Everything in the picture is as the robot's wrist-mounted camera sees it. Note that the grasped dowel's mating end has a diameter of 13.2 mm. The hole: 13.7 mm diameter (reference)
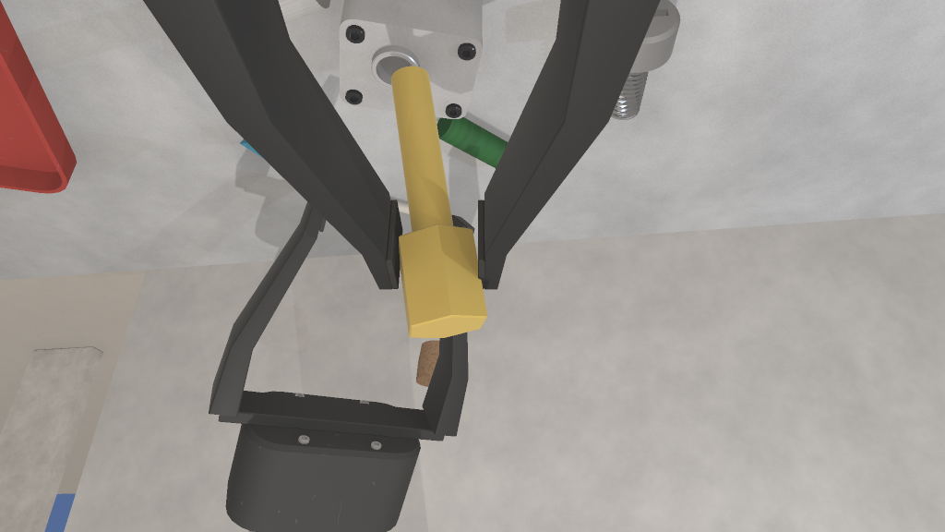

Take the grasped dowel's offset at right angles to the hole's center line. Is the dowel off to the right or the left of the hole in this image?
The right

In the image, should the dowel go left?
Yes

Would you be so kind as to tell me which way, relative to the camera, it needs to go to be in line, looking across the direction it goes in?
Away from the camera

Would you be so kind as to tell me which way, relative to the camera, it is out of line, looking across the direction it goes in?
Toward the camera

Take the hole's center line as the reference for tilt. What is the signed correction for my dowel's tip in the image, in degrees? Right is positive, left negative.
11°

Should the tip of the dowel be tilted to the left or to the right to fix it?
The tip should be tilted to the right.

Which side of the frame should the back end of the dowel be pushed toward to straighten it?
Left

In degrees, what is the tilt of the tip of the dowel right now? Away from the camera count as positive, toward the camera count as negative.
-9°

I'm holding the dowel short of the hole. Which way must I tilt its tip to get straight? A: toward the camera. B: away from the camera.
B

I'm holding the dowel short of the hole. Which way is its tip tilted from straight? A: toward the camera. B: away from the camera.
A
